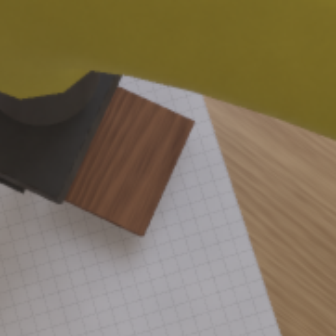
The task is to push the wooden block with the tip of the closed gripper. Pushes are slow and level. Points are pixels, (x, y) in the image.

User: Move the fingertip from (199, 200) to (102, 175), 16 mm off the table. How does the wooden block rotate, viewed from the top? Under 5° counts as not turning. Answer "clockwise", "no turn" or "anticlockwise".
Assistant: clockwise
